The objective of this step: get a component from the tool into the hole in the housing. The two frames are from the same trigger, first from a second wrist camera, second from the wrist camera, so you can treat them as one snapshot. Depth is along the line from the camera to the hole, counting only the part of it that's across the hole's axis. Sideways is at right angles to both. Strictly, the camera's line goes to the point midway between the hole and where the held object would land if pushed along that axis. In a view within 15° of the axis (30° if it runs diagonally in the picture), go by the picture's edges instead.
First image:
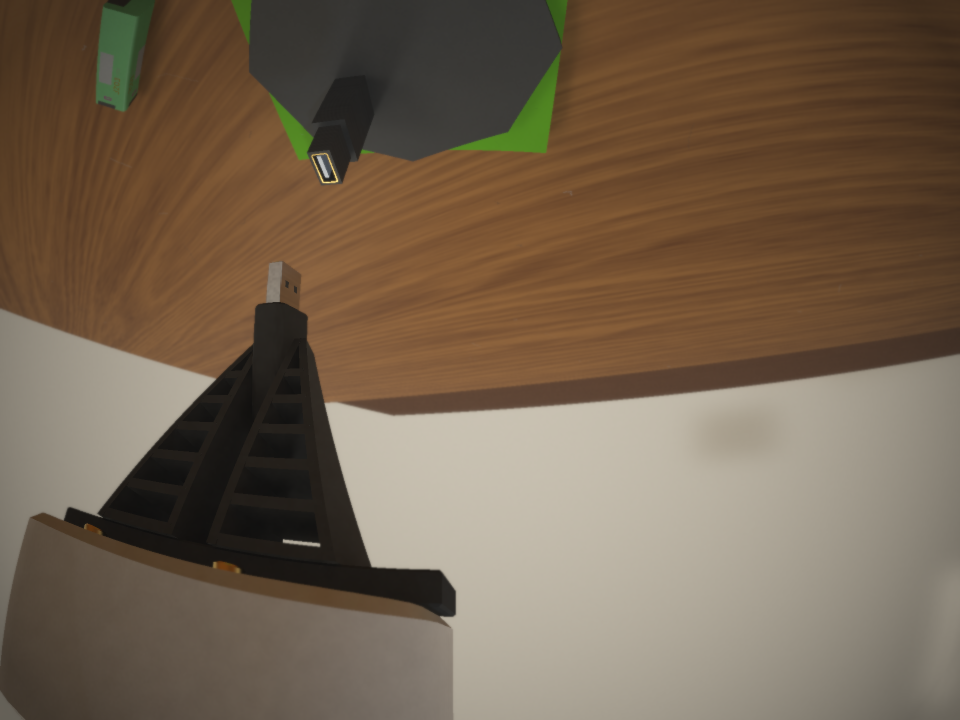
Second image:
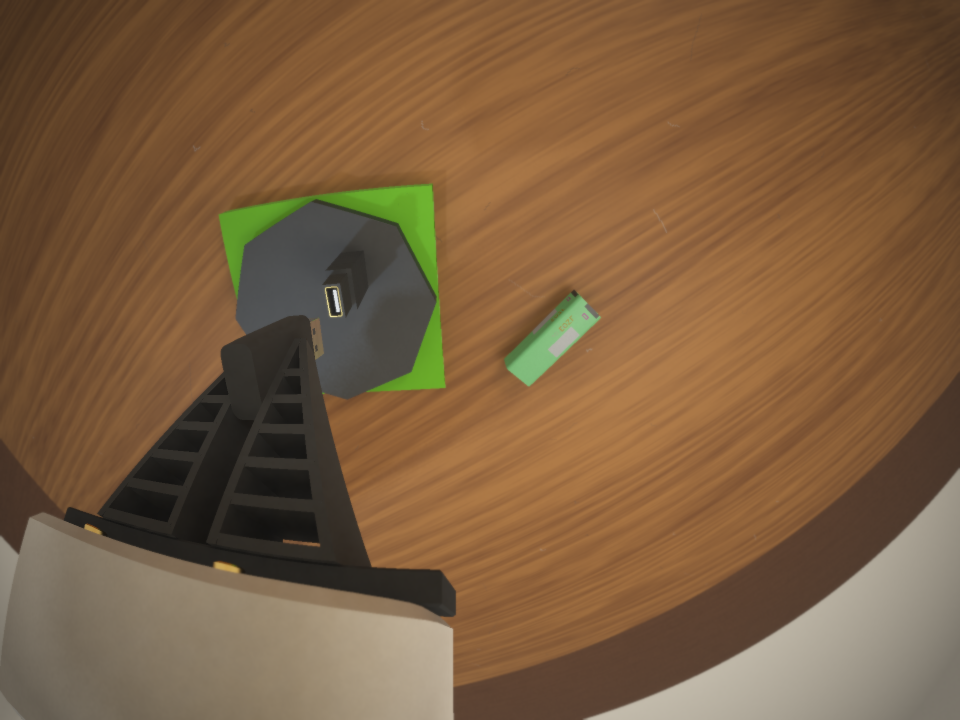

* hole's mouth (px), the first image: [324, 168]
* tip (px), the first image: [285, 268]
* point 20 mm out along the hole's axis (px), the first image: [307, 215]
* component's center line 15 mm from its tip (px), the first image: [282, 320]
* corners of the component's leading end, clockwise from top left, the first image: [268, 262], [283, 260], [301, 274], [288, 275]
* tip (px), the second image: [315, 336]
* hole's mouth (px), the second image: [333, 301]
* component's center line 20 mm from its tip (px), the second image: [288, 352]
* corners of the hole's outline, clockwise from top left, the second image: [325, 288], [337, 287], [341, 315], [330, 316]
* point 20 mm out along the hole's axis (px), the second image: [320, 323]
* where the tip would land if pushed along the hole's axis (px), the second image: [341, 294]
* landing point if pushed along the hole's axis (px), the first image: [317, 175]

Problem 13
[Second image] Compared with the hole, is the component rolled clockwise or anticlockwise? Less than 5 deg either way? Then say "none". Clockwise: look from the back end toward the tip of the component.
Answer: none

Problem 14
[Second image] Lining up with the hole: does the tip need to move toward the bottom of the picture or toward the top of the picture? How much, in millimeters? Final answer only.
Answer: 2.8 mm down

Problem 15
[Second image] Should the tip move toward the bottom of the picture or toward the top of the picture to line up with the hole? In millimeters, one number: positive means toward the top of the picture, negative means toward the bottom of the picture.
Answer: -2.8

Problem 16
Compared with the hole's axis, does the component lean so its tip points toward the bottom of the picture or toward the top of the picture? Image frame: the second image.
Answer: down

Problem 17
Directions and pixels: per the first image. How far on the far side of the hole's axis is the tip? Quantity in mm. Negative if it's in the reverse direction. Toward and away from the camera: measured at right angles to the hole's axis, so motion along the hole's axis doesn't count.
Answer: 4.3

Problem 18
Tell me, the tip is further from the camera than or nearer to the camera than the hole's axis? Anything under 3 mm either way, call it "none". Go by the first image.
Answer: further

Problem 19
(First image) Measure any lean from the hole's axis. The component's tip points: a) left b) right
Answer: a

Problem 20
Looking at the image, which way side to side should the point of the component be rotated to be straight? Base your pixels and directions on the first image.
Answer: Right

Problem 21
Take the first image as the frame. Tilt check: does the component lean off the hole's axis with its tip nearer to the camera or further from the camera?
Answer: nearer

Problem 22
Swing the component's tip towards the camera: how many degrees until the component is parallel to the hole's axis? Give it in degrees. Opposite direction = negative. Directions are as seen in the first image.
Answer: -10
